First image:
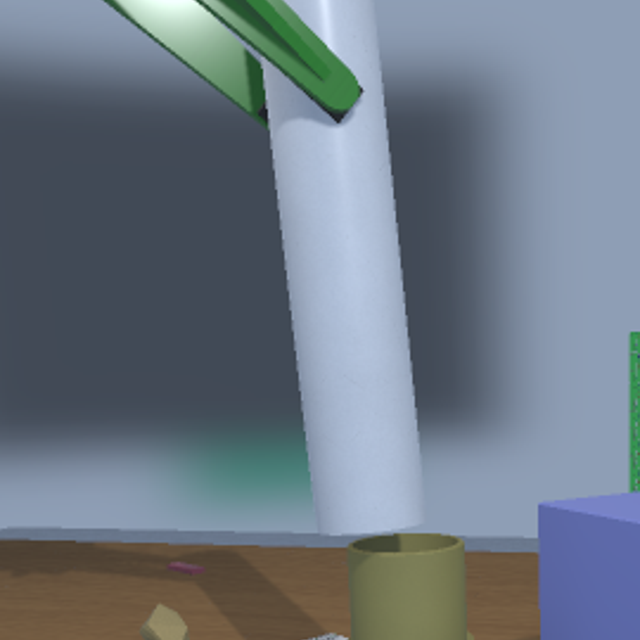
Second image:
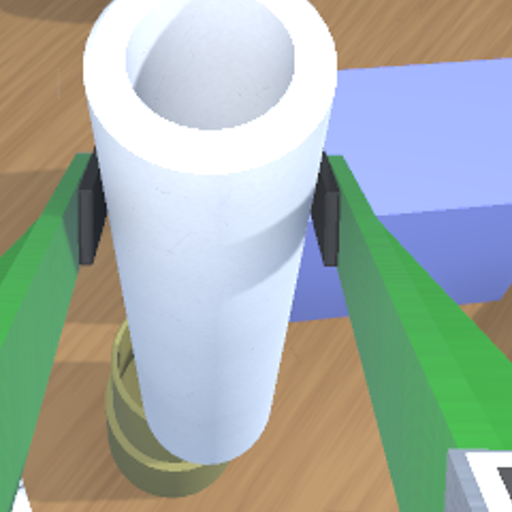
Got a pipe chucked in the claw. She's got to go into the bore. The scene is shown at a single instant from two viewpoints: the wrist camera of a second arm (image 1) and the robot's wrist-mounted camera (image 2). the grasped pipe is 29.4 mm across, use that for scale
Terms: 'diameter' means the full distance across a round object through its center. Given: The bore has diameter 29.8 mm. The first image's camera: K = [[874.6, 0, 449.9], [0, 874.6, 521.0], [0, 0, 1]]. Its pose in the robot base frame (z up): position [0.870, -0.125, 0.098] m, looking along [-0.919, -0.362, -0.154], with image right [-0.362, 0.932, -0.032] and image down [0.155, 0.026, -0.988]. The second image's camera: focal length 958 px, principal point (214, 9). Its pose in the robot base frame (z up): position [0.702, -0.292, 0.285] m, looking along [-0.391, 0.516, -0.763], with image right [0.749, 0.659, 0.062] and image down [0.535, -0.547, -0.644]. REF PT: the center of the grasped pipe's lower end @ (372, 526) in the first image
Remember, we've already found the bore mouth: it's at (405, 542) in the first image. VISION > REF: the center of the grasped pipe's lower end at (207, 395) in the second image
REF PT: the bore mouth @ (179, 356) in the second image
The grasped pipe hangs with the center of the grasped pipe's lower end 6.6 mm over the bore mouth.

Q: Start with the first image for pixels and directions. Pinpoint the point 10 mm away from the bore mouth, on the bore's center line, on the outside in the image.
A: (404, 507)

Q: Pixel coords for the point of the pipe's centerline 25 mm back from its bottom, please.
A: (362, 432)

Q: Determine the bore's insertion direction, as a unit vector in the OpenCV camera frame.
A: [0.03, 0.99, 0.15]

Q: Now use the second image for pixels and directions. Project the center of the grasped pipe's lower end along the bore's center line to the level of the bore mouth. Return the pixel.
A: (205, 404)

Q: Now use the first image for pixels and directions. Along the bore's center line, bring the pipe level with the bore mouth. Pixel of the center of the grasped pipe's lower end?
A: (373, 550)

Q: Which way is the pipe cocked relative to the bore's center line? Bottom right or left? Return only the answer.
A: Right

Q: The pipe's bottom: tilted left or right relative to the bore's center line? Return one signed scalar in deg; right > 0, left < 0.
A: 4

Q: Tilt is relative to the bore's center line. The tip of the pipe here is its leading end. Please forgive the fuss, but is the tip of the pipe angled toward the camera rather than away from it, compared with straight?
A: Yes

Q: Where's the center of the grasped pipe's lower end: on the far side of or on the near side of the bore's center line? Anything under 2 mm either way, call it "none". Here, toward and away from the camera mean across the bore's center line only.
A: Near side

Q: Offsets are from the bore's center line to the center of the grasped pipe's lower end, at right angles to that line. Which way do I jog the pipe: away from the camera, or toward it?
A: away

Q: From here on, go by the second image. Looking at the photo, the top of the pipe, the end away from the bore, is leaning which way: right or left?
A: left

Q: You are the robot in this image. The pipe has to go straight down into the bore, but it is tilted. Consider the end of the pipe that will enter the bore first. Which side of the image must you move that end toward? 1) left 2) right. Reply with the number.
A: 1
